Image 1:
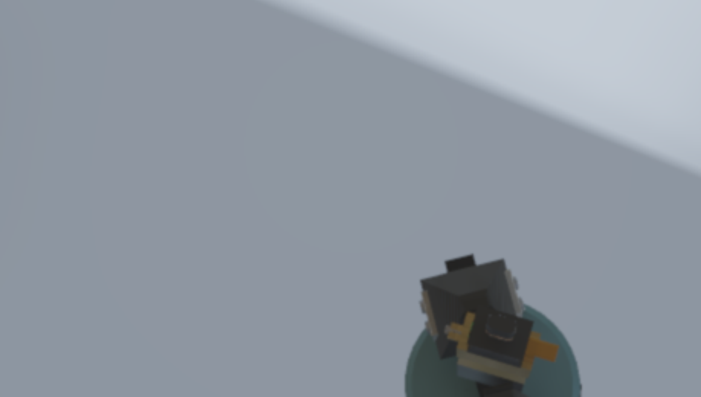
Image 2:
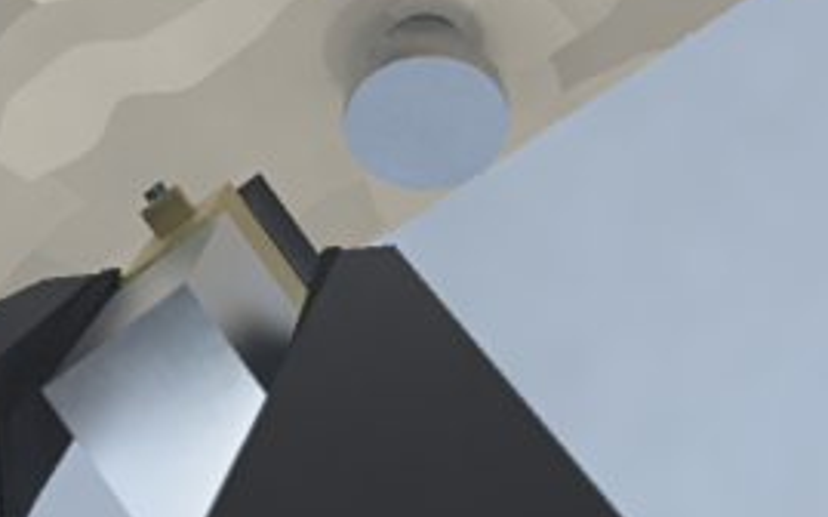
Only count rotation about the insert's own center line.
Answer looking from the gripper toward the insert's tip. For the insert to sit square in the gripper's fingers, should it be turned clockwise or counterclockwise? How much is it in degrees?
30.8° clockwise
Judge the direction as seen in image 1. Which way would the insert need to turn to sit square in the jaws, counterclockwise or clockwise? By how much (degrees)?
30.8° counterclockwise
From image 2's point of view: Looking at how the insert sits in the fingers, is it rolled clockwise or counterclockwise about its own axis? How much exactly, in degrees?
30.8° counterclockwise
